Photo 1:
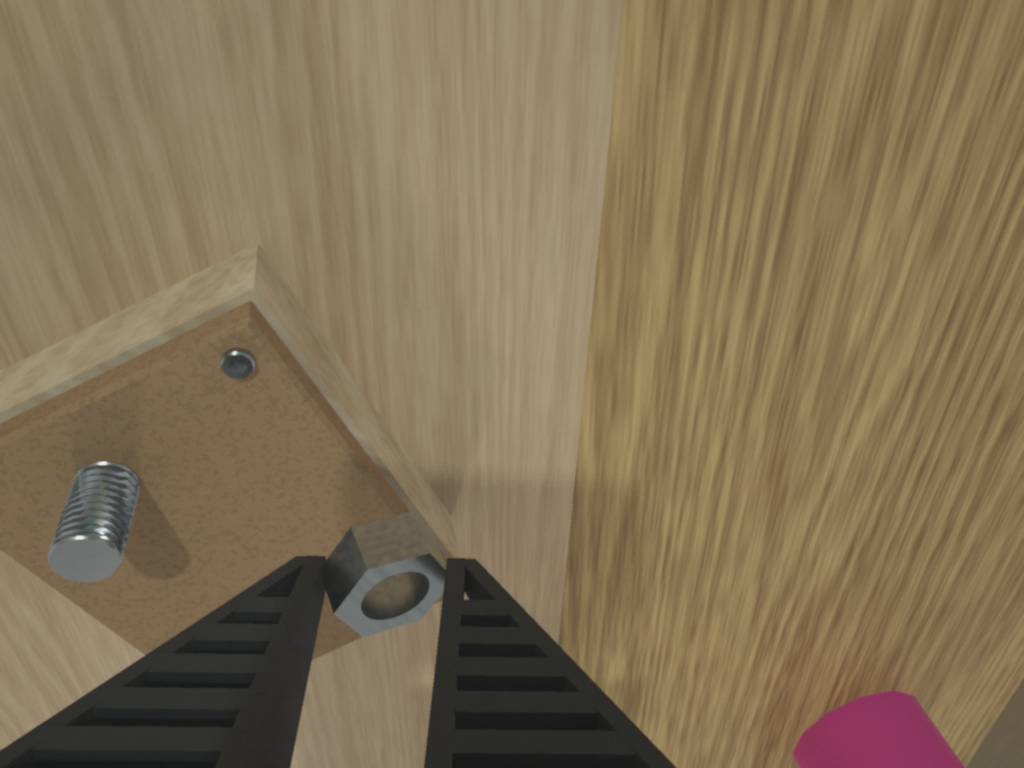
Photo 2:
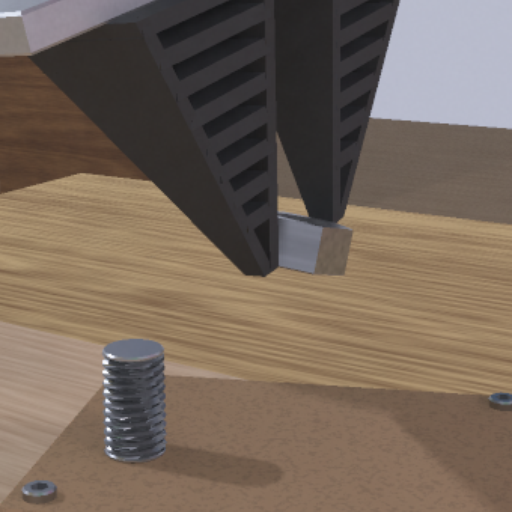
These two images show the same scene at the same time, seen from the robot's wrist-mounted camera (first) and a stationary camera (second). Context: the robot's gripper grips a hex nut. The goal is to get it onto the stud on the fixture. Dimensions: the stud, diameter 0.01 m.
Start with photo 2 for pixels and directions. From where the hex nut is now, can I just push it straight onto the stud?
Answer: No. Tilt the hex nut's back end 12° to the left and 7° toward the viewer, pivoting on its leading end. Move the hex nut 27 mm to the left and 32 mm toward the viewer. Then guide it straight on.
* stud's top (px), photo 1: (84, 561)
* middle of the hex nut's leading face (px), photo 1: (378, 553)
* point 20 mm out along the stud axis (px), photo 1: (48, 681)
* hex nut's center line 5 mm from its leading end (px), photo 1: (388, 577)
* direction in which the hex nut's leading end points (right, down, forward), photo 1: [-0.43, -0.60, 0.68]
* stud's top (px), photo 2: (133, 348)
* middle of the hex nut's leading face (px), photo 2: (294, 265)
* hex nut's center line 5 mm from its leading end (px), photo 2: (299, 238)
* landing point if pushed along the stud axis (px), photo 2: (294, 288)
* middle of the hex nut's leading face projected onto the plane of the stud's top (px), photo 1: (375, 532)

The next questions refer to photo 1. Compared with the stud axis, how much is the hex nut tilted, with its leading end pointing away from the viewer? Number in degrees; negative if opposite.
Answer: -2

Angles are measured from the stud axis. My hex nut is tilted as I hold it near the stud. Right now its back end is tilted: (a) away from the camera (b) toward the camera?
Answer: a
